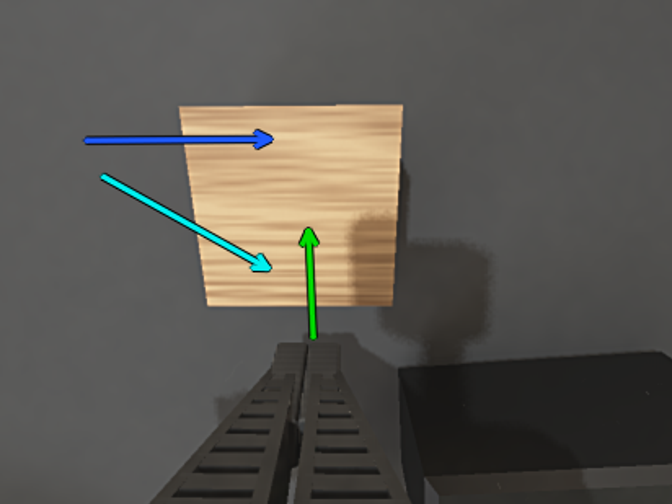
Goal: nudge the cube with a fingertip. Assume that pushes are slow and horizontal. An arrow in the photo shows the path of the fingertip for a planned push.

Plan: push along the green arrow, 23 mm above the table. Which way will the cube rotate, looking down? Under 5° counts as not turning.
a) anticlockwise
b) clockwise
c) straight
c
